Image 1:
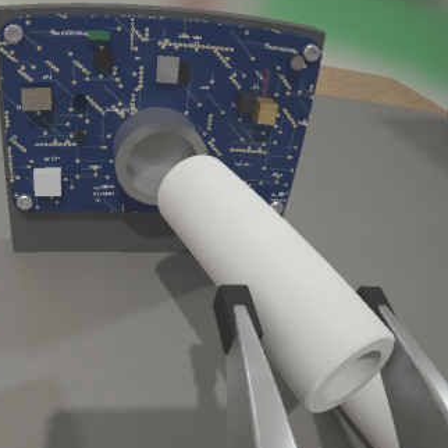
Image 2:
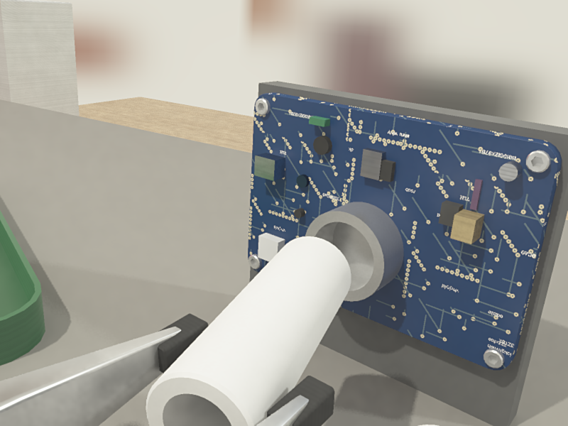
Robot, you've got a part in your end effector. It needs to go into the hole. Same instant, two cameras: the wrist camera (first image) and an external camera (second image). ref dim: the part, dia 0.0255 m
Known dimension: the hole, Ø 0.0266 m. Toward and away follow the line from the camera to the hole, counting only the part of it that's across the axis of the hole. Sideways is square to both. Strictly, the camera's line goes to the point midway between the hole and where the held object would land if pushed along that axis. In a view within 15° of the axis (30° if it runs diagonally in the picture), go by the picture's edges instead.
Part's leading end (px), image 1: [194, 191]
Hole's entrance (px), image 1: [162, 165]
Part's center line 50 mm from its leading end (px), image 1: [288, 295]
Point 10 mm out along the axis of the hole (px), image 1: [167, 178]
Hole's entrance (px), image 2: [342, 256]
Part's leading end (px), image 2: [312, 273]
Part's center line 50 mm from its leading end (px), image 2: [250, 357]
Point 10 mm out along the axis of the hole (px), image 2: [326, 265]
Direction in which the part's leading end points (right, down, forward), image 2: [0.35, -0.32, 0.88]
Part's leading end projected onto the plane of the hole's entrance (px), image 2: [356, 249]
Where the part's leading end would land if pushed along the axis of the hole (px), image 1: [178, 154]
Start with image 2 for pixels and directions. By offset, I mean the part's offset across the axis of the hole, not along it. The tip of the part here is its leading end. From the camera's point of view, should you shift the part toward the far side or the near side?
The far side
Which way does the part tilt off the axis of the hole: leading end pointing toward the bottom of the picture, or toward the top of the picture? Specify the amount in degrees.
Up, 12.2°
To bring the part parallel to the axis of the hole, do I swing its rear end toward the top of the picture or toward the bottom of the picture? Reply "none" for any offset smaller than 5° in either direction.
Up
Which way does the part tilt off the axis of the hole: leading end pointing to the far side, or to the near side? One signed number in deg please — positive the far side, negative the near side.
12.7
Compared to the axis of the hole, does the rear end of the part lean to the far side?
No
